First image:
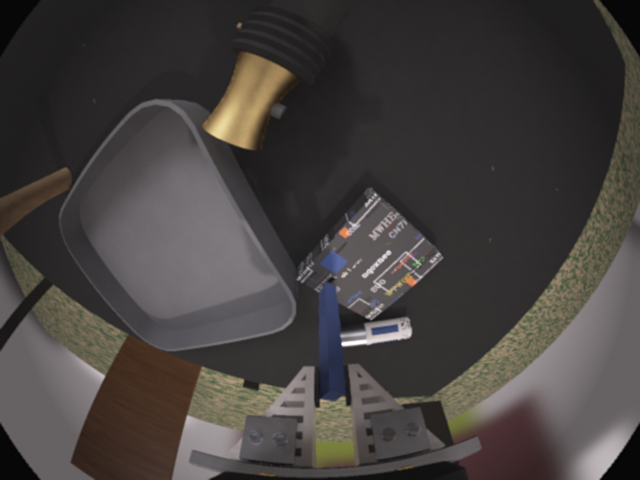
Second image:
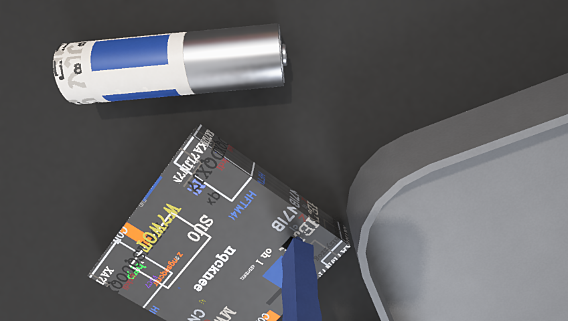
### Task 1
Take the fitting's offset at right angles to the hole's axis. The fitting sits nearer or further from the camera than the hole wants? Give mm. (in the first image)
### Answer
Further, 1.8 mm.
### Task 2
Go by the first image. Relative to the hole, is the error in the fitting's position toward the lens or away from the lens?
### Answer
Away from the lens
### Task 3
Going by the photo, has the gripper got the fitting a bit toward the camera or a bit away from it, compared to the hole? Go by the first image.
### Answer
A bit away from the camera, 1.8 mm.
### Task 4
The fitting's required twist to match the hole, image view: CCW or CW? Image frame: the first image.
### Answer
CW
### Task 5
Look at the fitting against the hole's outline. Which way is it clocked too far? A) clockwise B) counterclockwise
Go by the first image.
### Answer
B
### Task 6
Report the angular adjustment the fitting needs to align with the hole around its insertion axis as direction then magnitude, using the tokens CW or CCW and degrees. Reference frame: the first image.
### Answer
CW 14
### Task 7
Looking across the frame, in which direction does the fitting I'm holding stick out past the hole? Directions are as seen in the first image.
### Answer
To the left.
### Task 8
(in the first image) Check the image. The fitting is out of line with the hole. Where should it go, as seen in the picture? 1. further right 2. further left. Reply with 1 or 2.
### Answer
1
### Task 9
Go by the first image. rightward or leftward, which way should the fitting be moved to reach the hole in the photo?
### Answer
rightward
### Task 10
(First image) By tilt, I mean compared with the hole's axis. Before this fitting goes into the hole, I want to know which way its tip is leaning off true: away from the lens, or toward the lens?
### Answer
Away from the lens
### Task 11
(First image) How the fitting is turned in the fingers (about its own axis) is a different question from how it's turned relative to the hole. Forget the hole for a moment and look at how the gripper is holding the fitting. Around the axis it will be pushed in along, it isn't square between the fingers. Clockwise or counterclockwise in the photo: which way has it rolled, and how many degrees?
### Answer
clockwise, 28 degrees
